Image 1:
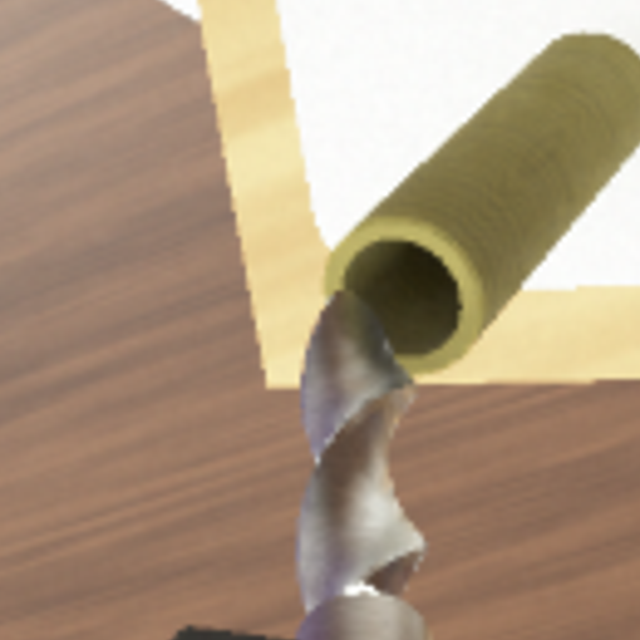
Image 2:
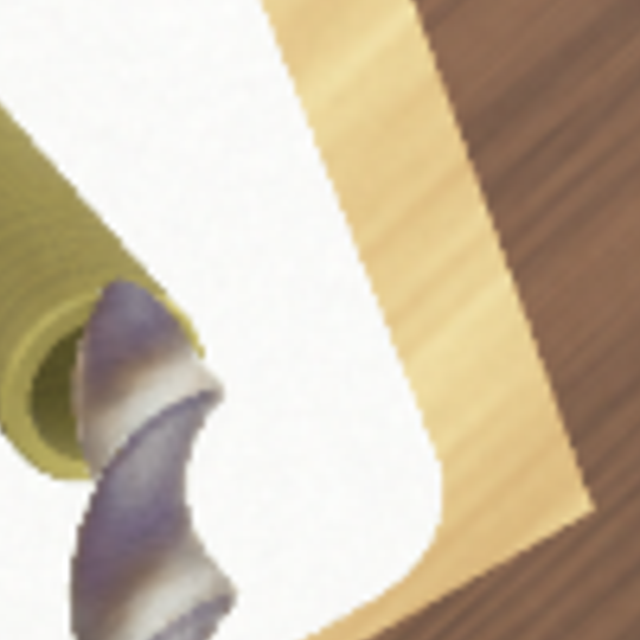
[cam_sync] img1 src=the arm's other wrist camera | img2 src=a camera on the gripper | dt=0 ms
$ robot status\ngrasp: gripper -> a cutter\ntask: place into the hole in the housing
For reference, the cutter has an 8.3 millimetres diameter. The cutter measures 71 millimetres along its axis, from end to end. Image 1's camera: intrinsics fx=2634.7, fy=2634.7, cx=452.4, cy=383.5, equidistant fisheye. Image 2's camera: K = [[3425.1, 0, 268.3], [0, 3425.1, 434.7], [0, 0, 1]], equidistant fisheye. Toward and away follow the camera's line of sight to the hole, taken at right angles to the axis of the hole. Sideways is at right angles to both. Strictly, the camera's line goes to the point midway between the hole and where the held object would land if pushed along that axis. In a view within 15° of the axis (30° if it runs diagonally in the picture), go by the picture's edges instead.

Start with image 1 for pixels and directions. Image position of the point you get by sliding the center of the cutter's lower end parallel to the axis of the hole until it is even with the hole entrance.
(364, 331)
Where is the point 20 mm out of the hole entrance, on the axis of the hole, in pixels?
(299, 406)
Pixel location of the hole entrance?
(401, 298)
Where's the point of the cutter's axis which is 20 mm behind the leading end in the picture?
(360, 478)
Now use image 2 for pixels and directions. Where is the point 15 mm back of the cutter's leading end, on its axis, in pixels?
(152, 469)
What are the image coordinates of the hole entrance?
(106, 389)
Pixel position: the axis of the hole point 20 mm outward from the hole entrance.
(245, 564)
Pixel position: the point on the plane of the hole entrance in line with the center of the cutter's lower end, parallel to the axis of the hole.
(142, 328)
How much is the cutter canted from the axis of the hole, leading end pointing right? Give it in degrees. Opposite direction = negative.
17
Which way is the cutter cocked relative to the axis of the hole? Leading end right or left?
Right
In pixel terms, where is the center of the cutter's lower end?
(150, 337)
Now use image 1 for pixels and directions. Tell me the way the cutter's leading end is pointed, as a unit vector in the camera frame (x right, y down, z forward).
[-0.04, -0.48, 0.88]
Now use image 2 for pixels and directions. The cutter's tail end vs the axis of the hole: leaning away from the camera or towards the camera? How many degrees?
13 deg towards
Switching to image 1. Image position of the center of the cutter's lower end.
(359, 337)
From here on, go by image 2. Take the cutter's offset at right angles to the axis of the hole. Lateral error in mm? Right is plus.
3.7 mm
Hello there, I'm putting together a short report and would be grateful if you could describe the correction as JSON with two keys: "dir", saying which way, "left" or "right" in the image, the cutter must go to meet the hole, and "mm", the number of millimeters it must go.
{"dir": "left", "mm": 3.7}
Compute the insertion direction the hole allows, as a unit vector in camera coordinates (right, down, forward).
[-0.39, -0.45, 0.80]
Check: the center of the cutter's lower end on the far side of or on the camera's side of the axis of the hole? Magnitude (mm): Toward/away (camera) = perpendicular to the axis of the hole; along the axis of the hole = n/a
1.6 mm to the camera's side
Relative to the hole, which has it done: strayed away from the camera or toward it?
toward
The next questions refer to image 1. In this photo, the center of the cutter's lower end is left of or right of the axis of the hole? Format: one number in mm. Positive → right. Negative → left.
-2.8
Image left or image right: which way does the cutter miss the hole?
Image left
